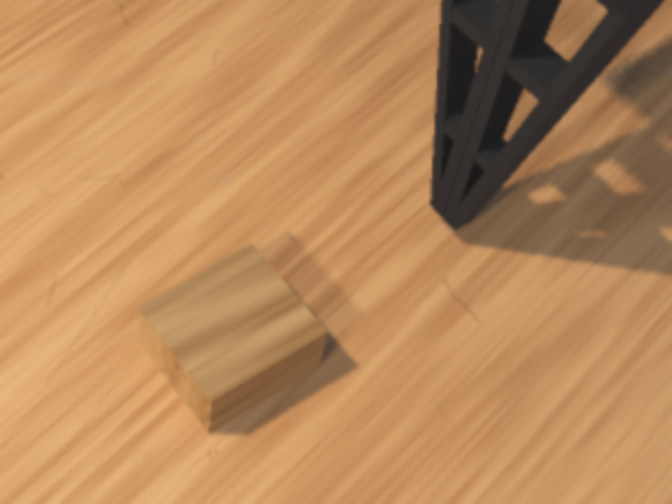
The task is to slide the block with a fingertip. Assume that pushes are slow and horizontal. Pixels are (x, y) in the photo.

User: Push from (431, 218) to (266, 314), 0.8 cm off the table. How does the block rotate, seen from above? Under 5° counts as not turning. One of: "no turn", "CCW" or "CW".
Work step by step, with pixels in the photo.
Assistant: In the photo, it goes mostly left.
The center of mass is at (230, 337).
The push's line passes through the center of mass.
Pushing left, through the center of mass, slides it with almost no turn.
Answer: no turn
